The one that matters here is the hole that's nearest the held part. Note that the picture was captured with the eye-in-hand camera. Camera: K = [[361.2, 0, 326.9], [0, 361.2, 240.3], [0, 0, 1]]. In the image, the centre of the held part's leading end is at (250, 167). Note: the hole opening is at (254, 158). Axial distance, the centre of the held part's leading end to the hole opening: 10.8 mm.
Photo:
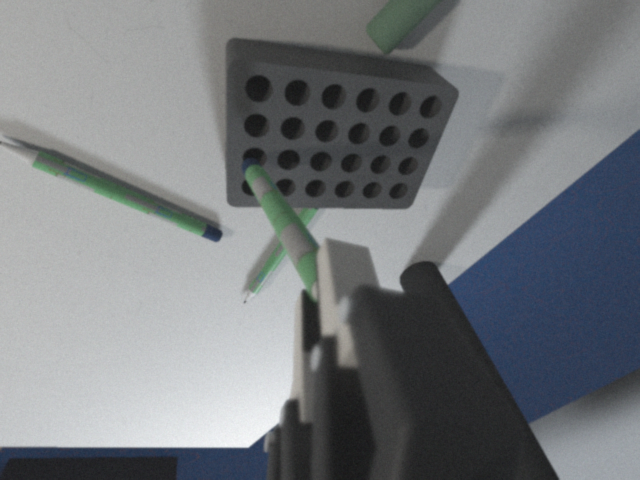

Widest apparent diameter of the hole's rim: 24 px
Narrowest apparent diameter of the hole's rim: 21 px
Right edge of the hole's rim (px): (266, 157)
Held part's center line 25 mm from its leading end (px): (259, 180)
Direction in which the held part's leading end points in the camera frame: [-0.35, -0.45, 0.82]
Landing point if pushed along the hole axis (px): (249, 157)
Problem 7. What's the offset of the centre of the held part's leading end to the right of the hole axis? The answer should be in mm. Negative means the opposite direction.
-3.0
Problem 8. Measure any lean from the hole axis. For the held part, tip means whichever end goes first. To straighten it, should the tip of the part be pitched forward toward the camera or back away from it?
The tip should be pitched forward toward the camera.
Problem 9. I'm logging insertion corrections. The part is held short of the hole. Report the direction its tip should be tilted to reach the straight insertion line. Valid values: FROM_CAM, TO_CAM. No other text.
TO_CAM
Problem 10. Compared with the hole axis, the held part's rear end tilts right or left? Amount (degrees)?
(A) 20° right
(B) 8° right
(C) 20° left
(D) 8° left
B
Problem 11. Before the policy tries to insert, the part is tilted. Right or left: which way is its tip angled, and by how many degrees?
Left, 8 degrees
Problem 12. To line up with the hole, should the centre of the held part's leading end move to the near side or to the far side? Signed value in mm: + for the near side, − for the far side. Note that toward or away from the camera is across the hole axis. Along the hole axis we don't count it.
-1.0
